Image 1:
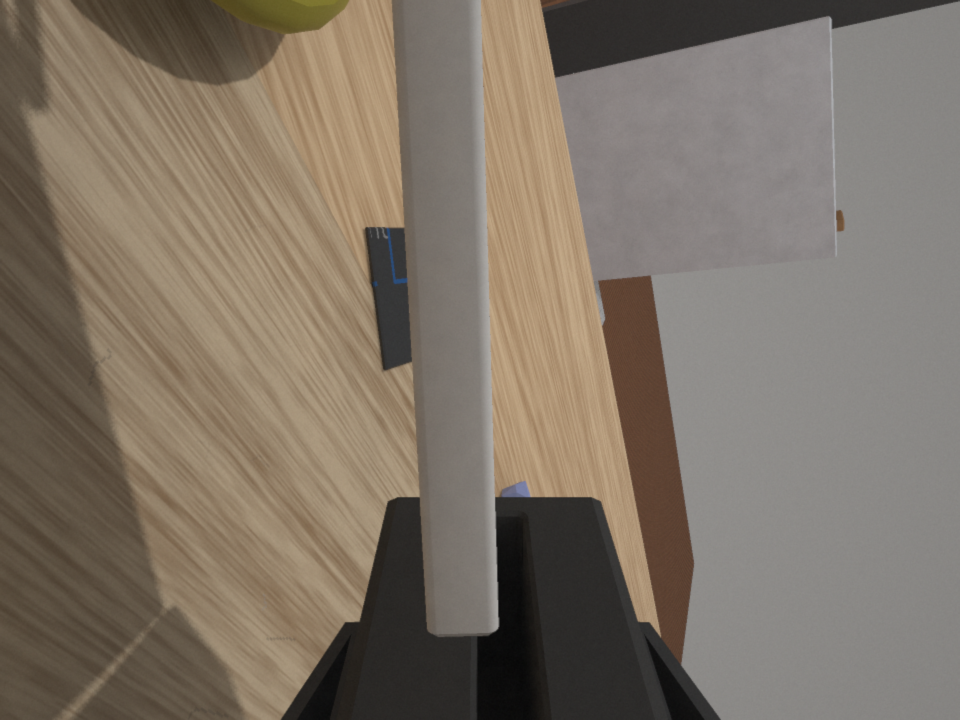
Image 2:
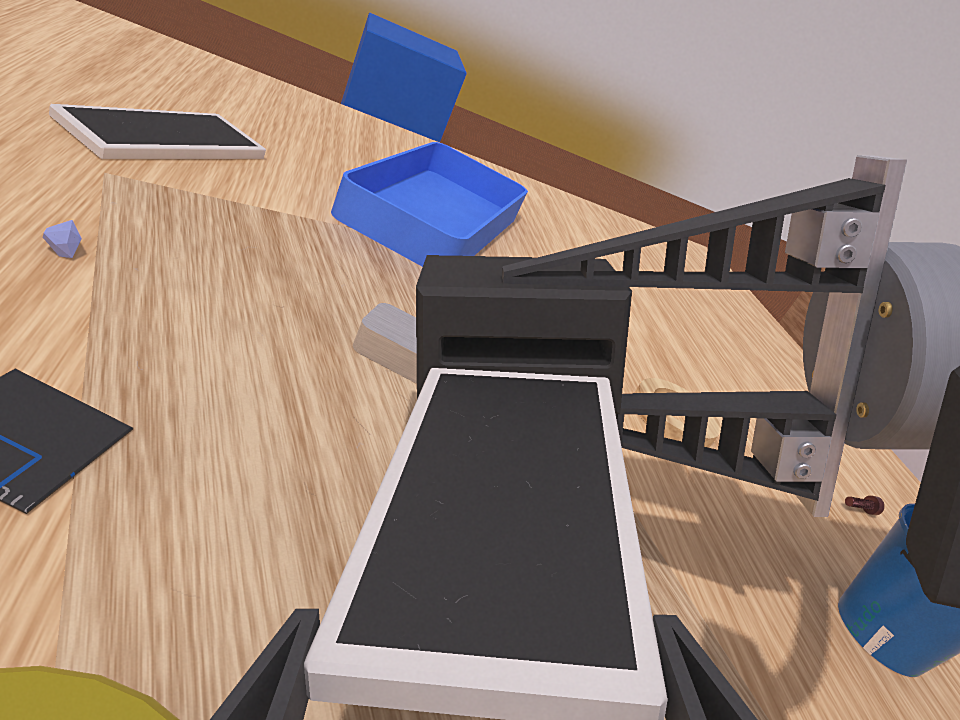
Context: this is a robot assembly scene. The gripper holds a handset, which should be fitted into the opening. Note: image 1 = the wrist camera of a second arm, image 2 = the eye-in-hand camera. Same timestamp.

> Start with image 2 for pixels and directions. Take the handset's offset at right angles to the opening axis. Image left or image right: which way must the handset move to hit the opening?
Image right

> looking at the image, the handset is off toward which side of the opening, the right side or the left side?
the left side

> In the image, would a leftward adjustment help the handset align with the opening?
No

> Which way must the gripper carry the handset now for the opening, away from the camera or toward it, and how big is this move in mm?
Toward the camera, 4.9 mm.

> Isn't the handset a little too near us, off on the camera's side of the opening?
No

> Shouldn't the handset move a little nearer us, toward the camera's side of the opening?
Yes

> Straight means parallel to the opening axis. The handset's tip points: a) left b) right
b

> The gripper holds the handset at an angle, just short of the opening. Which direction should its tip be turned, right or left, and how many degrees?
Left, 5.9 degrees
